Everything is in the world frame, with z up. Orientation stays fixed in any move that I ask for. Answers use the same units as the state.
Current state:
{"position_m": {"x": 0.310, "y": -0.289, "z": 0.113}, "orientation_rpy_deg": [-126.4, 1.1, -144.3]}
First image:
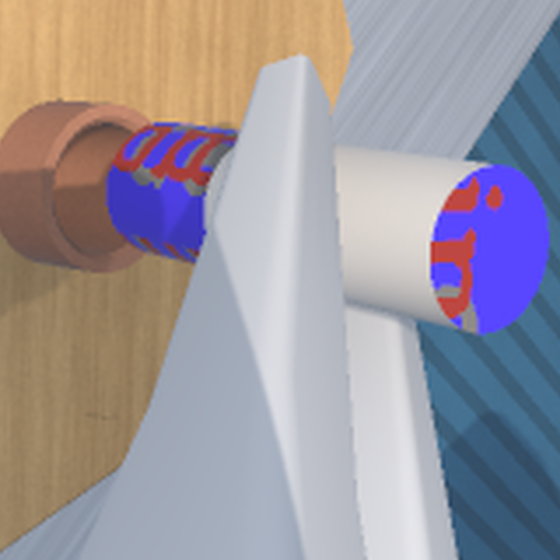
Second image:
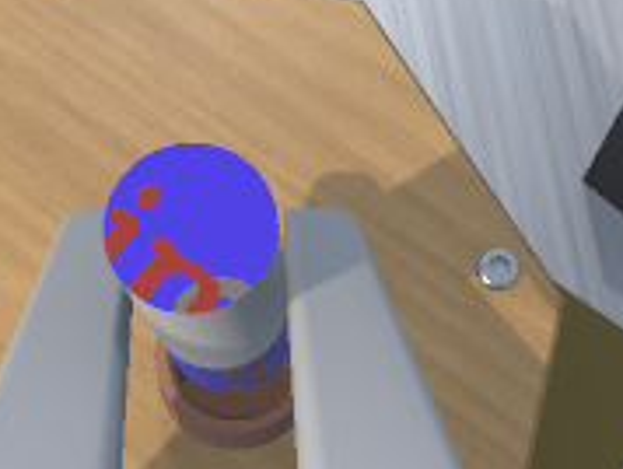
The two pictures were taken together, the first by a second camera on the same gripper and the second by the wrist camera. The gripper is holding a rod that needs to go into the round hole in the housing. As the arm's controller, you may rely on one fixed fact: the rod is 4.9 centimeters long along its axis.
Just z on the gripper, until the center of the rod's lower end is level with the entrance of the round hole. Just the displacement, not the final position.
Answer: {"x": 0.000, "y": 0.000, "z": -0.009}
